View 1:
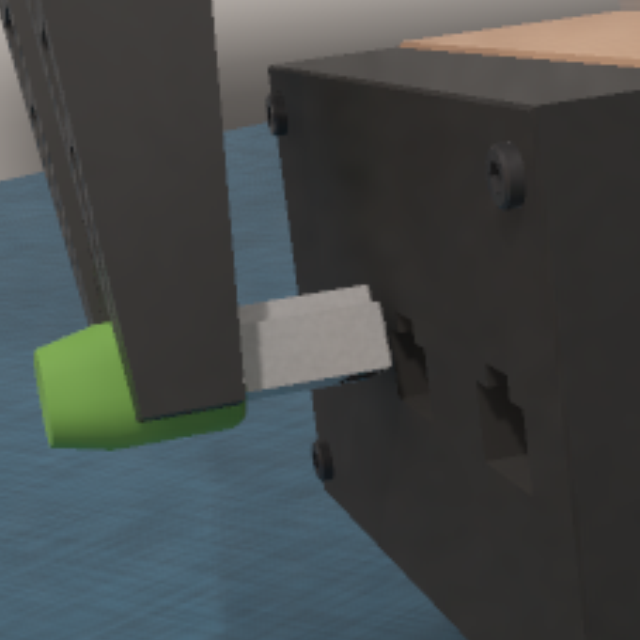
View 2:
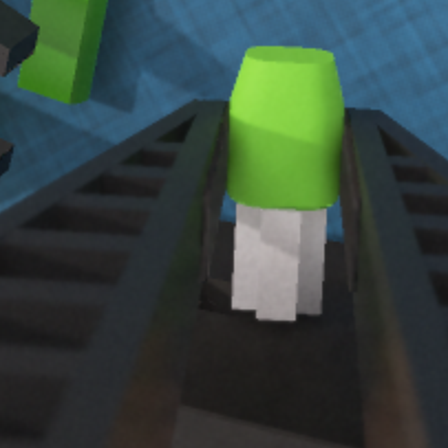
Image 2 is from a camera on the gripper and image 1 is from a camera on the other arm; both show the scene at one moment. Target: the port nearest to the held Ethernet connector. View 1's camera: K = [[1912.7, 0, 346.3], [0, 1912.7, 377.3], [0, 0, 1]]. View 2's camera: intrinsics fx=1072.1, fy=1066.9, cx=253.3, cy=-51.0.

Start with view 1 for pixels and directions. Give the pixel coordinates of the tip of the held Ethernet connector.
(374, 340)
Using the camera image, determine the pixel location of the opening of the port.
(411, 374)
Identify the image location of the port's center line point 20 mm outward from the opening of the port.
(211, 410)
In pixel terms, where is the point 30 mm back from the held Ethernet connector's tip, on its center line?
(81, 392)
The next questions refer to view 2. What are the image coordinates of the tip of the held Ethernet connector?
(276, 302)
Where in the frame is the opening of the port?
(231, 294)
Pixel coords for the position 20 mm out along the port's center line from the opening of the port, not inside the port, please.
(237, 154)
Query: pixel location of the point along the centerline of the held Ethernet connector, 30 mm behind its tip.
(288, 83)
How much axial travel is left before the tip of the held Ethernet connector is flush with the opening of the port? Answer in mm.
1.5 mm
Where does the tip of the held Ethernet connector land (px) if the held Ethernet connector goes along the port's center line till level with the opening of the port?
(276, 312)
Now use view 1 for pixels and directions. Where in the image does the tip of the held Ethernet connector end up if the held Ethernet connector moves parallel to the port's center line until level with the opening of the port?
(388, 338)
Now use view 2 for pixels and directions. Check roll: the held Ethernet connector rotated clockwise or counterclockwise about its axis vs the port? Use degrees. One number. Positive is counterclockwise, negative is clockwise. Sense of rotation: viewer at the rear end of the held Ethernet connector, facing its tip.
17
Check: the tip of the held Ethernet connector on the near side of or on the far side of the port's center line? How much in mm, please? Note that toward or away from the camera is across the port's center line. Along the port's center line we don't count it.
near side, 4.6 mm
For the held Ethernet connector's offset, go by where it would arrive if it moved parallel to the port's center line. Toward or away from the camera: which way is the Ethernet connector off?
Toward the camera
